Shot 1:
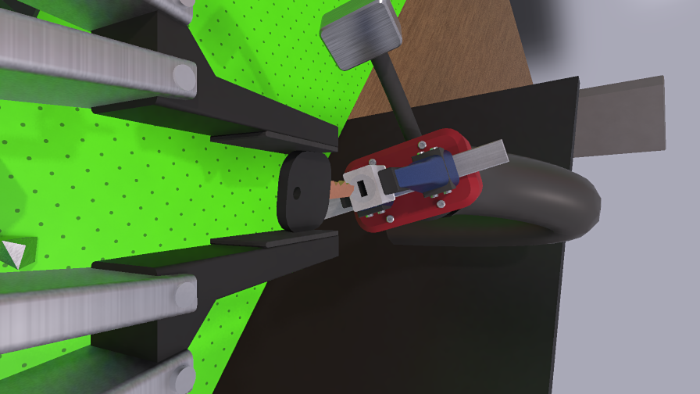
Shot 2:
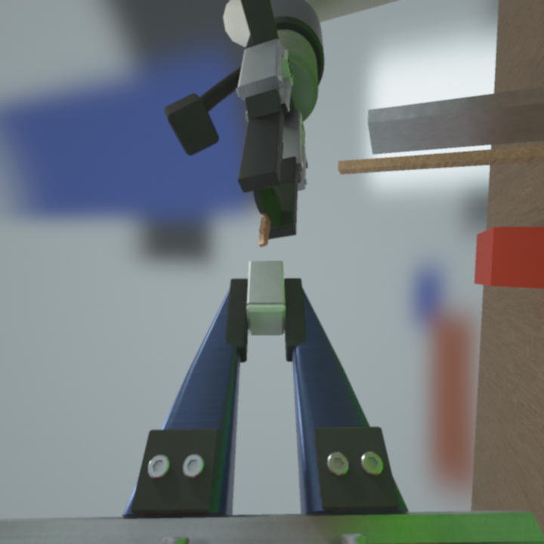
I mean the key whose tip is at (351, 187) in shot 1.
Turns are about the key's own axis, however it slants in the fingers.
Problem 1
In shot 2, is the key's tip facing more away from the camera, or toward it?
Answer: toward

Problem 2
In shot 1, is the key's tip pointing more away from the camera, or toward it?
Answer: away
